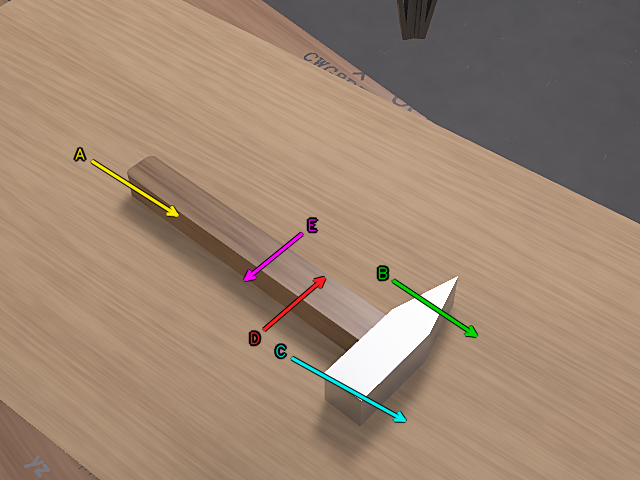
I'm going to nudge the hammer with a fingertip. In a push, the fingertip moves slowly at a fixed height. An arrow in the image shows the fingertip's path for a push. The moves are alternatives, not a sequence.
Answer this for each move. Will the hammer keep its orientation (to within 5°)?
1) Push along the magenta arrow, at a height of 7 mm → No
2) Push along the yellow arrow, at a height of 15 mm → Yes
